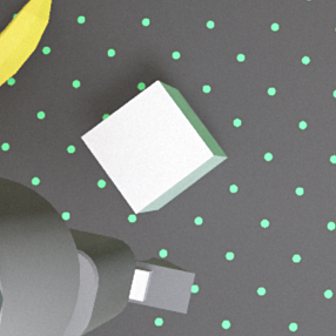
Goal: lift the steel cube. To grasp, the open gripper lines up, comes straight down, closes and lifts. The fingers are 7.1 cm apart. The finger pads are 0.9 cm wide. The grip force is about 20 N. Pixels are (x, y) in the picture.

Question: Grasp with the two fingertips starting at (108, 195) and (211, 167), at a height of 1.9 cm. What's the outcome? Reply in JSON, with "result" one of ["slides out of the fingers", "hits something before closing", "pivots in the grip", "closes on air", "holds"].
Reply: {"result": "hits something before closing"}
